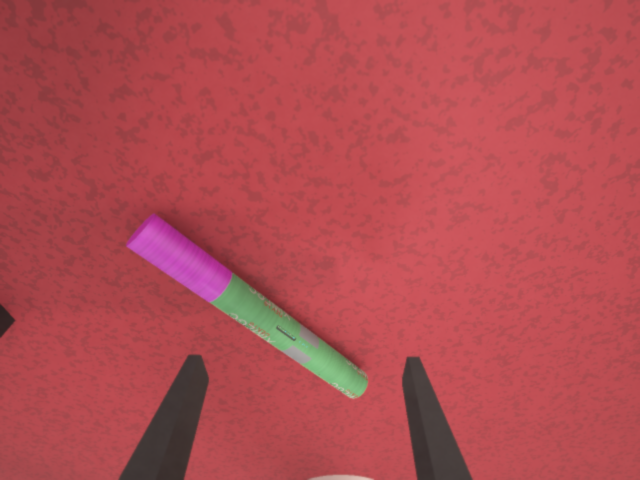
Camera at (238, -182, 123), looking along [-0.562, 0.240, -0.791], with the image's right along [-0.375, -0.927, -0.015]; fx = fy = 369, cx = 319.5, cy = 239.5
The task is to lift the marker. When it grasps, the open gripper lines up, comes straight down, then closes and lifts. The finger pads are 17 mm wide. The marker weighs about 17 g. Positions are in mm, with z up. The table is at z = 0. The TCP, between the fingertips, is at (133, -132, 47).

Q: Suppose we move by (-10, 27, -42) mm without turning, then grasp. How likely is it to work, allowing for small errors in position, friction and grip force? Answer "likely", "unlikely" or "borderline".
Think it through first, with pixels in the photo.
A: Open fingertips: (191, 312) and (339, 313)
Their height above the table: 5 mm
Way in: clear.
The fingers overlap it by 11 mm from their tips.
Width at the pads: 34 mm
Once gripped, the pads press on it head-on.
Weight: about 17 g
Center of mass: (267, 320), 2 mm horizontally from the middle of where it's gripped
The pads can hold that.
Answer: likely

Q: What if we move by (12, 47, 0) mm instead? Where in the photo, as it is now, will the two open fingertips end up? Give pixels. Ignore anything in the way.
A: (78, 374) and (270, 376)

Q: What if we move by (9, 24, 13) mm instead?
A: (120, 402) and (334, 404)

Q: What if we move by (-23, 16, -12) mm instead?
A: (209, 379) and (375, 380)
